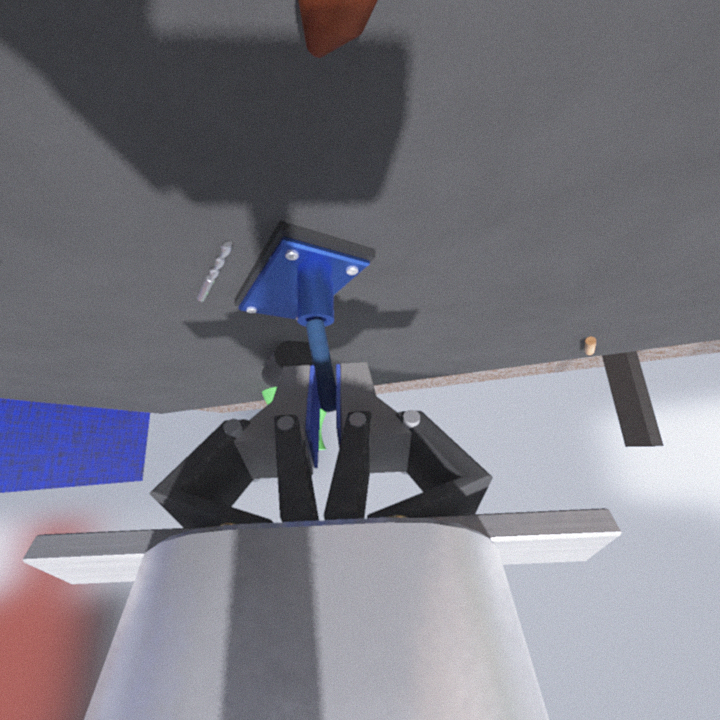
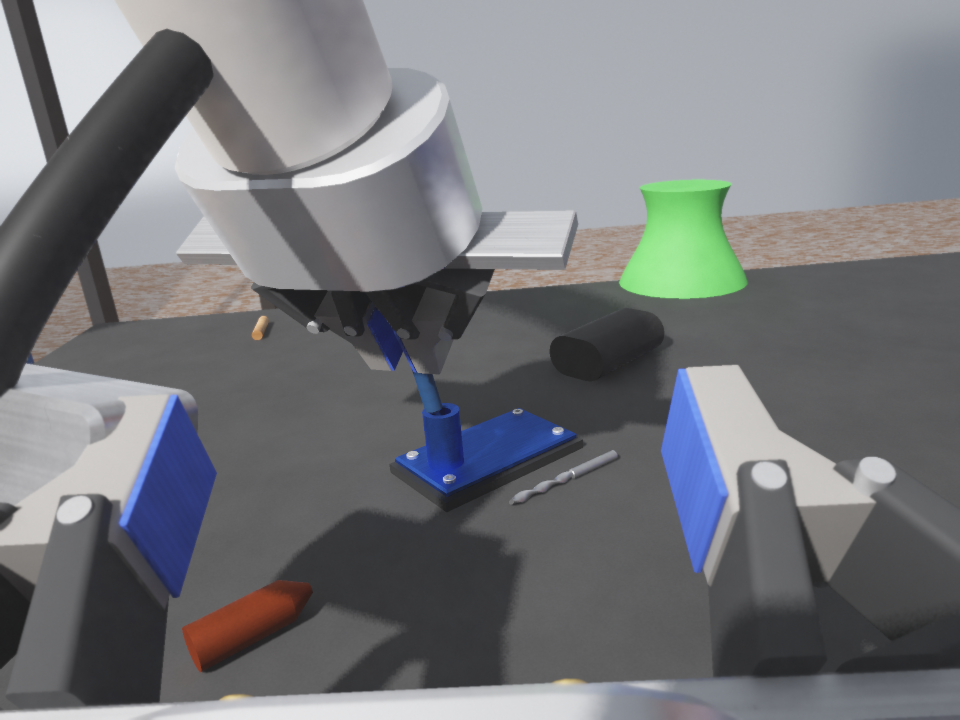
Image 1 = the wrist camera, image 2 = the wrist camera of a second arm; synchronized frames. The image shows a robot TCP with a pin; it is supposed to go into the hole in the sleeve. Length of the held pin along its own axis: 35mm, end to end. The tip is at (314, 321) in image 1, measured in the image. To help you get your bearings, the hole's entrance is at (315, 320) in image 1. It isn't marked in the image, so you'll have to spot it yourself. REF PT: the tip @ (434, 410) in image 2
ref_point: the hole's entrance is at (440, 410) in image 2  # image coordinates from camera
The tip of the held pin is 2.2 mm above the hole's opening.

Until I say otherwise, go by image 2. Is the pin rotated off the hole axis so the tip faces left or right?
right
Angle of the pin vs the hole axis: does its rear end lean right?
no
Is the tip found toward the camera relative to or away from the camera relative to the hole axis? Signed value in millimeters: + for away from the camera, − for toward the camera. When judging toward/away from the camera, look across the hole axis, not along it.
-4.6
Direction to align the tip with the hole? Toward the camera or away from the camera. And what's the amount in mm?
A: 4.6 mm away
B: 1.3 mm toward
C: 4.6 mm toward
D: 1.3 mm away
A
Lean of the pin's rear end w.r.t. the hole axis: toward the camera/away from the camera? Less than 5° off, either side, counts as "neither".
neither
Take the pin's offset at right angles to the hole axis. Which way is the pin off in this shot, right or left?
It's off to the left.
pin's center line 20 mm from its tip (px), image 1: (323, 369)
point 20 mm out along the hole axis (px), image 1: (316, 369)
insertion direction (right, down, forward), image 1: [-0.05, -0.96, 0.28]
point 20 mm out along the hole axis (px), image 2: (435, 363)
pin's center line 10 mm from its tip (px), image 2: (427, 387)
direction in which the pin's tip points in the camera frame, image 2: [0.25, 0.90, 0.36]
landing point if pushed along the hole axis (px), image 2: (435, 416)
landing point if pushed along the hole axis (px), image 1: (314, 315)
